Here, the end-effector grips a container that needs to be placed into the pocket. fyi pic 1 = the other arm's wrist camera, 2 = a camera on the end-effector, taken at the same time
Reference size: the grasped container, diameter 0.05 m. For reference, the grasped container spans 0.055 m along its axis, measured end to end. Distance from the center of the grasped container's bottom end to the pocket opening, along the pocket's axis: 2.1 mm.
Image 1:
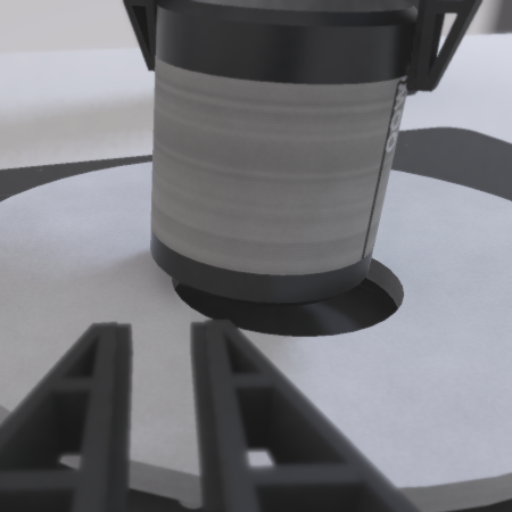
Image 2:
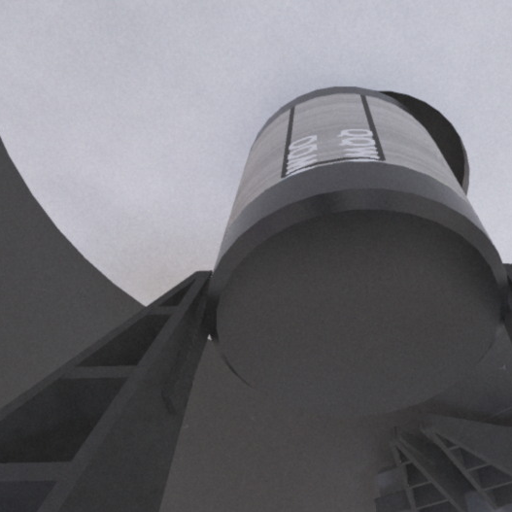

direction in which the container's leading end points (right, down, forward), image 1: [-0.03, 0.85, 0.53]
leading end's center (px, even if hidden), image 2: (343, 184)
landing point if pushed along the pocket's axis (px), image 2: (343, 181)
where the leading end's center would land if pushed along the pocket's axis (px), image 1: (256, 267)
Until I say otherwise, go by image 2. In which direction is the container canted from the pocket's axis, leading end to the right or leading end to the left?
left
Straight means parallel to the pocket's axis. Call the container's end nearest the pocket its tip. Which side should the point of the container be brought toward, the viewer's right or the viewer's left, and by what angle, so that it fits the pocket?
The viewer's right, 2°
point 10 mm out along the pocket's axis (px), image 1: (289, 237)
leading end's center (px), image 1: (257, 259)
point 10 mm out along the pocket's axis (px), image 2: (377, 208)
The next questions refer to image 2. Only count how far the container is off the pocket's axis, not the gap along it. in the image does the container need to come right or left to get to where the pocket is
right
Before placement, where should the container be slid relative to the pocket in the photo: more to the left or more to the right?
It should be slid more to the right.
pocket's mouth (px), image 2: (374, 190)
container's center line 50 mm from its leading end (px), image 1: (285, 24)
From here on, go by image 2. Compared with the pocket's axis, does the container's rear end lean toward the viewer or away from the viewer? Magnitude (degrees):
0°
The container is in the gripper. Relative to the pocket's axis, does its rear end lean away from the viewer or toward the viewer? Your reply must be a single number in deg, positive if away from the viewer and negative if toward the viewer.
0
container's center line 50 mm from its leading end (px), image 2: (358, 313)
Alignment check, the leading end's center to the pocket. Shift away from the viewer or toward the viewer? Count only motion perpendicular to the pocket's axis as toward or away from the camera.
away
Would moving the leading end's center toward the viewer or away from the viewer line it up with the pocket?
away
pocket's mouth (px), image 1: (285, 279)
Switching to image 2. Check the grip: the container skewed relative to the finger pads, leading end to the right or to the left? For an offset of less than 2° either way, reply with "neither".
left
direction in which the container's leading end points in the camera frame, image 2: [-0.07, -0.62, 0.79]
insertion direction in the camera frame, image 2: [-0.03, -0.62, 0.78]
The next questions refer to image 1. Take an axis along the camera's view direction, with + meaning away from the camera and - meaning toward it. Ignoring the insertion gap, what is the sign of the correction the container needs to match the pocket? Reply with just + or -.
-
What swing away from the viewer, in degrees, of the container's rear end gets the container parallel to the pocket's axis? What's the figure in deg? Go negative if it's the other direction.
+1
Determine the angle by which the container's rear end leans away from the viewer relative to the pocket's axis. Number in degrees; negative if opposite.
-1
